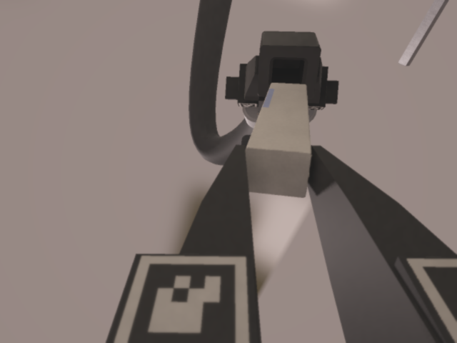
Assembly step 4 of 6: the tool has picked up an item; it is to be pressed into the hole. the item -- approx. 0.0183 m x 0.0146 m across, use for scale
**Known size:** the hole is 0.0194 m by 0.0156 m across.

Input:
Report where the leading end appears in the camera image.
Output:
(287, 97)
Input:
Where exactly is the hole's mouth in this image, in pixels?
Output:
(287, 73)
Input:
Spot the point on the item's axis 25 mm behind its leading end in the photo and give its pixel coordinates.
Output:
(285, 110)
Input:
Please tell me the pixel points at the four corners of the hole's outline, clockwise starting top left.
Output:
(273, 60), (305, 61), (301, 85), (271, 84)
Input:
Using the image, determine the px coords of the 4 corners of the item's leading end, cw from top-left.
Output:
(270, 82), (306, 84), (303, 112), (269, 109)
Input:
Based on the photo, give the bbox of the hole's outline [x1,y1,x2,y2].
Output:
[271, 60, 305, 85]
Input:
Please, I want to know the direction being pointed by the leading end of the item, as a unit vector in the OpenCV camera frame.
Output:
[0.20, -0.45, 0.87]
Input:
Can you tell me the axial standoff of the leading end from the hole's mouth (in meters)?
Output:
0.0406
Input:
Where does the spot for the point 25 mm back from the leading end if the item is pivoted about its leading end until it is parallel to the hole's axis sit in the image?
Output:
(288, 119)
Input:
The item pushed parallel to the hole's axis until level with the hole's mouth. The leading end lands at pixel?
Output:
(285, 70)
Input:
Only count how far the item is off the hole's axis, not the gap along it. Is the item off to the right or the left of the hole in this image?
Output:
The left
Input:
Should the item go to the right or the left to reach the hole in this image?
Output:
The right
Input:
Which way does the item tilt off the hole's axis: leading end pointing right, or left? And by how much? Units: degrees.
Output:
3 degrees right
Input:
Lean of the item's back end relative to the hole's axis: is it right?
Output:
No
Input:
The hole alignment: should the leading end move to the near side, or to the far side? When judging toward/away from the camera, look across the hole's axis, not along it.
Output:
Far side
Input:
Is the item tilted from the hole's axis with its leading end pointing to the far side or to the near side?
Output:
Far side
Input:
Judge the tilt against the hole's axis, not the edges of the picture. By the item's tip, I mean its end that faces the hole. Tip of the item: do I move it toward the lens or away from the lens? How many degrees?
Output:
Toward the lens, 10°
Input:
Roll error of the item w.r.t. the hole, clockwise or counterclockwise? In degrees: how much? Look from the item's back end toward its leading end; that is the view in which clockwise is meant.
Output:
1 degree counterclockwise
